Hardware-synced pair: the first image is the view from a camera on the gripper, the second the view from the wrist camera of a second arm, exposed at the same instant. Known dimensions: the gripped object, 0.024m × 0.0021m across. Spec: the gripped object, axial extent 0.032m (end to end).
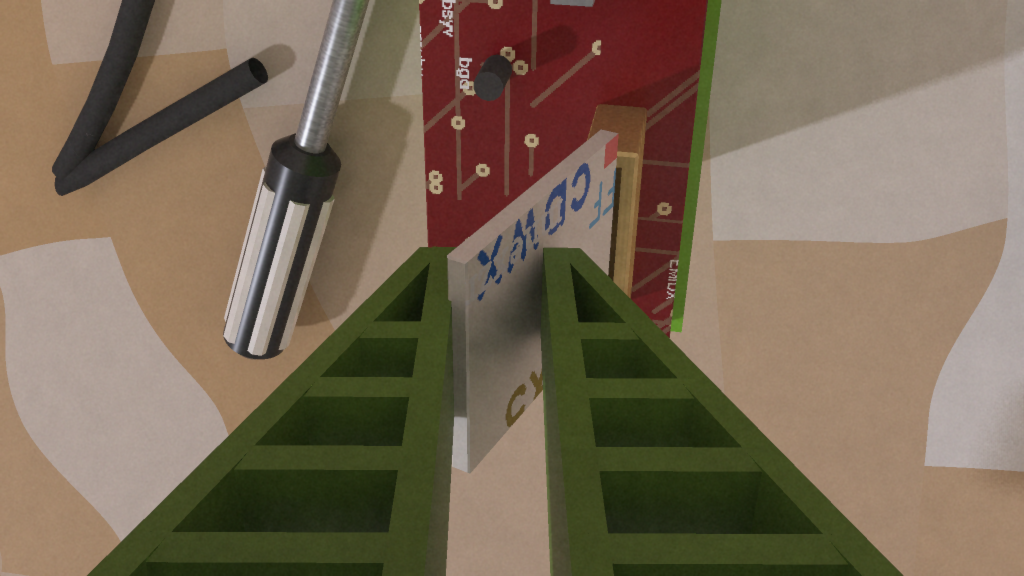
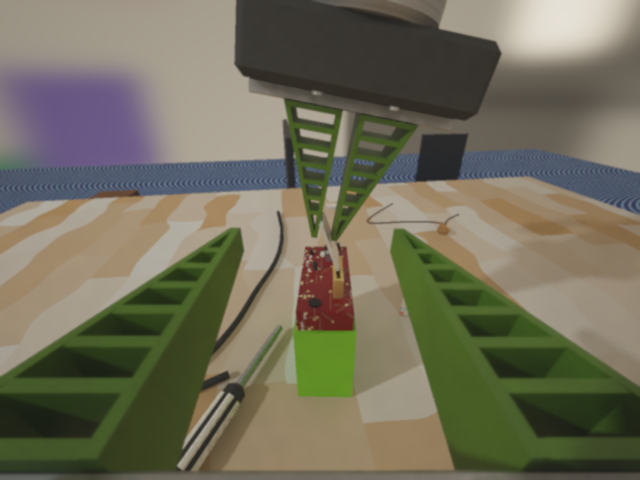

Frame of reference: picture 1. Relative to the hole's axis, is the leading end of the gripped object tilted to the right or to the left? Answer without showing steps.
Right

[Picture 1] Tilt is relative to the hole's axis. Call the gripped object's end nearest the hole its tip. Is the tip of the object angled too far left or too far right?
Too far right

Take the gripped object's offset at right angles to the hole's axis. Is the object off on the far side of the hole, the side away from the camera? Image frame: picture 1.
No

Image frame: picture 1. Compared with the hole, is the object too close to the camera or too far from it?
Too close
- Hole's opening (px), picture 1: (603, 260)
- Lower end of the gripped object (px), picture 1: (603, 227)
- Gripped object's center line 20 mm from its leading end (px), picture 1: (520, 310)
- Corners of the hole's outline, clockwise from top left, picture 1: (598, 165), (621, 167), (608, 346), (587, 344)
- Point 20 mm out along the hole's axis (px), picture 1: (583, 358)
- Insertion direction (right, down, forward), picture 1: [0.18, -0.52, 0.83]
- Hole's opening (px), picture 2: (338, 267)
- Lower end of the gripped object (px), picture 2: (337, 260)
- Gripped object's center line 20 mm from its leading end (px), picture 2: (327, 234)
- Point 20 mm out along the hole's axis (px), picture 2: (338, 239)
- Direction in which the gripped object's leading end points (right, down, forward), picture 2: [0.33, 0.84, 0.43]
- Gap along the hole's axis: 1.5 mm
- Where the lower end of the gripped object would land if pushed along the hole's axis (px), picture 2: (337, 262)
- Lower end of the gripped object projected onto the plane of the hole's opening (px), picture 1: (605, 221)
